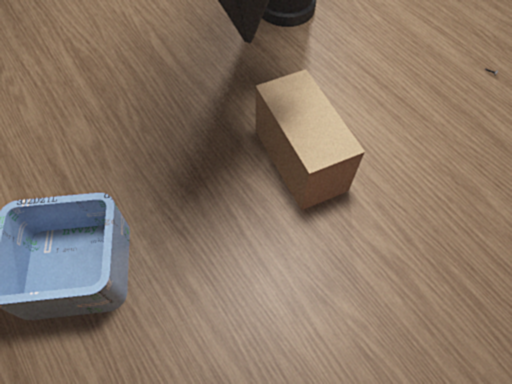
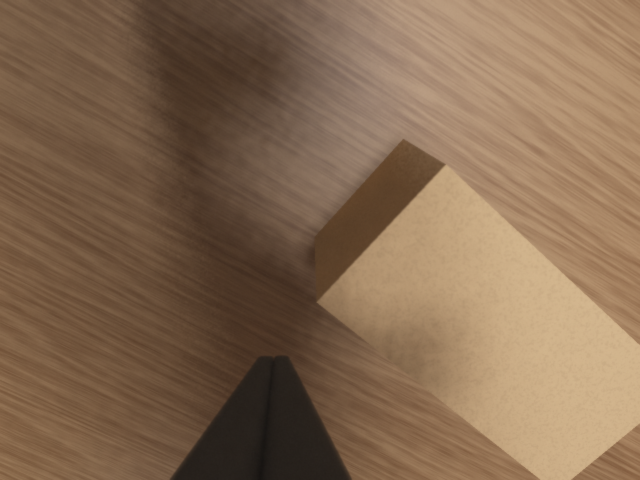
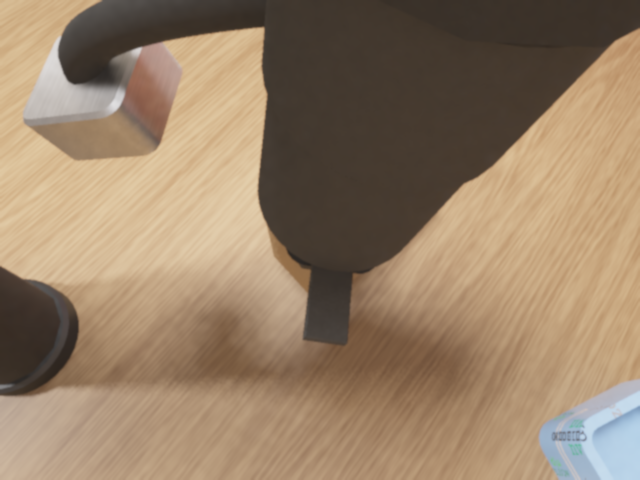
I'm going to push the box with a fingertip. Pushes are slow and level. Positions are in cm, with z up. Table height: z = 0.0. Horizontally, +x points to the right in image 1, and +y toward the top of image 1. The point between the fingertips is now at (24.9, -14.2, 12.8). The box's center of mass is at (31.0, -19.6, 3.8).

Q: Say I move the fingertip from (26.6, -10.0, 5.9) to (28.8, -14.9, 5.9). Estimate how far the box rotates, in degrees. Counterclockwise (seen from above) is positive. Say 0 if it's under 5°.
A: 0
